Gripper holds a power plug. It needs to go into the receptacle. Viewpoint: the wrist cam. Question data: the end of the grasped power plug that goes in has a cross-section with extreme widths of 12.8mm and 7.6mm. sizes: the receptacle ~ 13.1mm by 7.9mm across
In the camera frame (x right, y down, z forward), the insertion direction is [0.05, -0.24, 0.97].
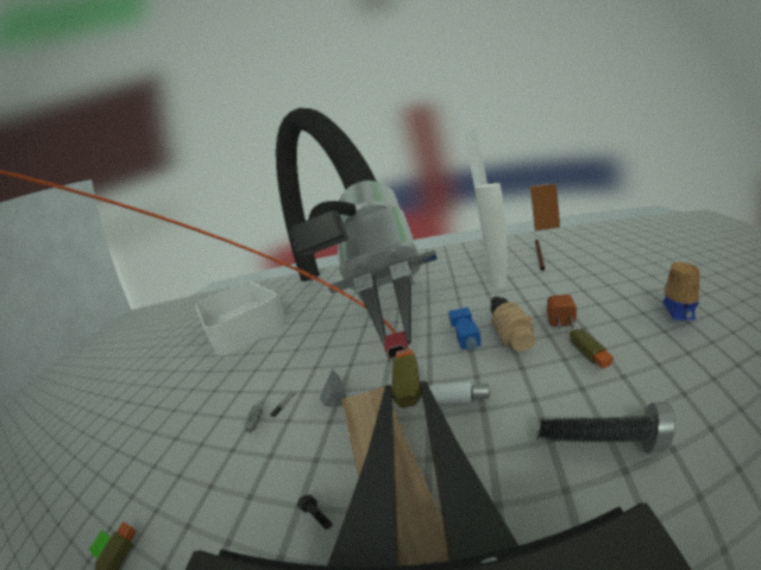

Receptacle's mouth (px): (396, 351)
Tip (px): (404, 354)
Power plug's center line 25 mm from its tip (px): (405, 375)
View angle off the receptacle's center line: 27 degrees
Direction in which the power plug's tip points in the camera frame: [0.05, -0.32, 0.95]
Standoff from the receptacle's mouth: 7.0 mm
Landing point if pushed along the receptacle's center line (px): (404, 349)
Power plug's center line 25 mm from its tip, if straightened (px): (405, 372)
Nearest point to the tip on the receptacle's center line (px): (396, 356)
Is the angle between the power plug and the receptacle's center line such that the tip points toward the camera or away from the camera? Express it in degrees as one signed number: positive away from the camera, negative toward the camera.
-4
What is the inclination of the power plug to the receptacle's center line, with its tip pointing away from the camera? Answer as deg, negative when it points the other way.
-4
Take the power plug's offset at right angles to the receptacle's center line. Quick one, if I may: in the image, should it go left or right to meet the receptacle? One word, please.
left
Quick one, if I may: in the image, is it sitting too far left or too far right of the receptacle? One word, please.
right
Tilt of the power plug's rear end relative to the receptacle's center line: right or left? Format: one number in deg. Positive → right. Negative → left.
0
